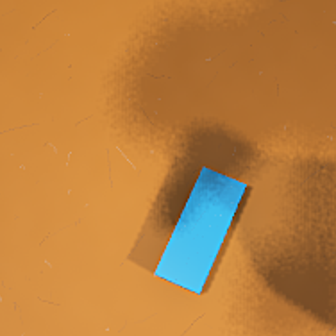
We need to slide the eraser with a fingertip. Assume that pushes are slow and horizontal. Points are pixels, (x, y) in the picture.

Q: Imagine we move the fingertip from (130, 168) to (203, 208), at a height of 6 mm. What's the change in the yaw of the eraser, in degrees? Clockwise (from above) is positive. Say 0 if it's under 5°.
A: 25
